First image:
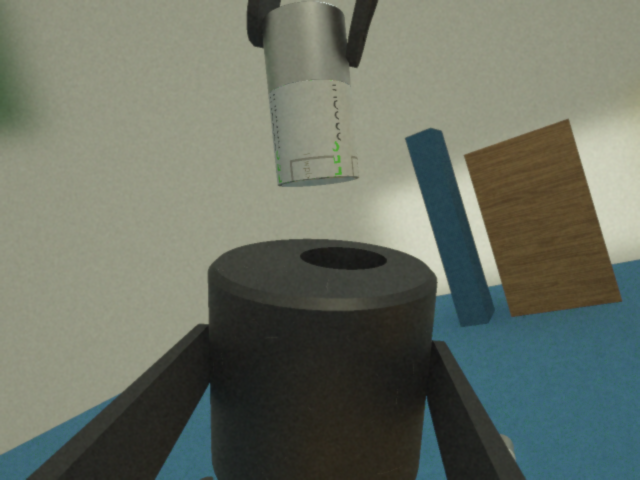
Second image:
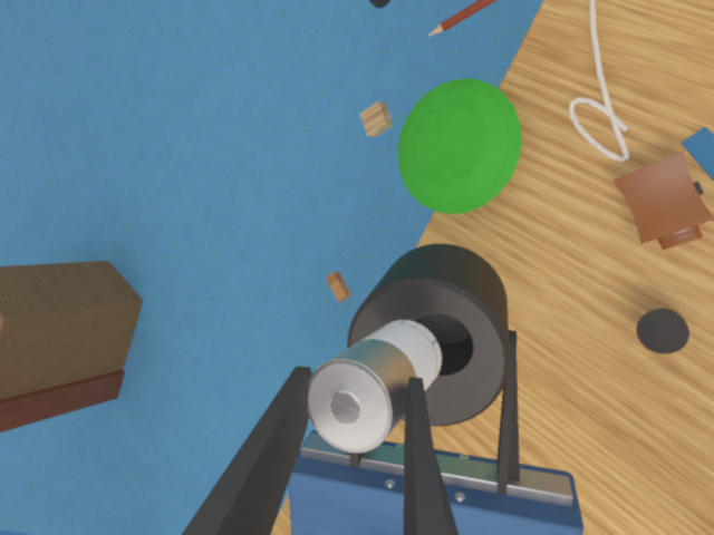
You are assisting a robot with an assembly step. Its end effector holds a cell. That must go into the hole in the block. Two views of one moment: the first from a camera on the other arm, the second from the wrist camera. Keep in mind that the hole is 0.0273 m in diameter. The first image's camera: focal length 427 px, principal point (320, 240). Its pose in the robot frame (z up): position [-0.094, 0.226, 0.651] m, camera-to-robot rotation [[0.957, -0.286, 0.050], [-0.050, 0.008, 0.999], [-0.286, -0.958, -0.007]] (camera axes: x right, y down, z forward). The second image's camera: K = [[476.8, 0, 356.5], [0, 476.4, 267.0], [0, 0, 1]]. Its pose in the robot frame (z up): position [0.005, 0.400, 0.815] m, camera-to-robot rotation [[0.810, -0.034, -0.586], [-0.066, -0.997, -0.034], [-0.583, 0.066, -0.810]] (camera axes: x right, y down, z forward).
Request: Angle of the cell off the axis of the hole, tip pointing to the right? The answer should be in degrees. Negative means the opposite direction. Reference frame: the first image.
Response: 8

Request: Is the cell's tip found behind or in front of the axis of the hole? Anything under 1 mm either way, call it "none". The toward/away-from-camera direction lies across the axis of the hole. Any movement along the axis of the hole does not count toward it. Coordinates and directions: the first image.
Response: behind

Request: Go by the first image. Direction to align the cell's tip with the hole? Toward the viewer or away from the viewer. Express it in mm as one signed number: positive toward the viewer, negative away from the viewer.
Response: 6

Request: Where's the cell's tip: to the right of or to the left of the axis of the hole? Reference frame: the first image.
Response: left

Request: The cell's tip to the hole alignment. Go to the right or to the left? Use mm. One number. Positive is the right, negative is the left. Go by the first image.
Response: 9

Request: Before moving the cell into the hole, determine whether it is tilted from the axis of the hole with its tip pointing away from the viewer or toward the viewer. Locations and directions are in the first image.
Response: toward

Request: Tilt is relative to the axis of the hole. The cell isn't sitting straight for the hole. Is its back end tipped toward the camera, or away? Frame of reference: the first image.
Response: Away
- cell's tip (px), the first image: (318, 182)
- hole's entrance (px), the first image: (343, 257)
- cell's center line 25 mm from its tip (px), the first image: (310, 103)
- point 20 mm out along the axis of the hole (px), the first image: (346, 193)
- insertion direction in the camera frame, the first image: [-0.04, 0.98, 0.22]
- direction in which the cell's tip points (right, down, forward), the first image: [0.10, 0.99, 0.05]
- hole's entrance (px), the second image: (438, 345)
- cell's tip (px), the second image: (406, 354)
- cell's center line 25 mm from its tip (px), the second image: (381, 376)
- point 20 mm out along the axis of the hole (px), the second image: (432, 368)
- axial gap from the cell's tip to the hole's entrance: 22 mm
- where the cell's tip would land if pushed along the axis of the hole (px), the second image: (416, 330)
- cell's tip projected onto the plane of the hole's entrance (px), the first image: (316, 251)

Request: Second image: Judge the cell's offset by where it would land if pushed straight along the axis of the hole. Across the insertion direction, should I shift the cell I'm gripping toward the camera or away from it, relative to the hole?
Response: I should shift it away from the camera.

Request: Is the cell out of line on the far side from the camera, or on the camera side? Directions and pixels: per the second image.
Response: On the camera side, 3 mm.
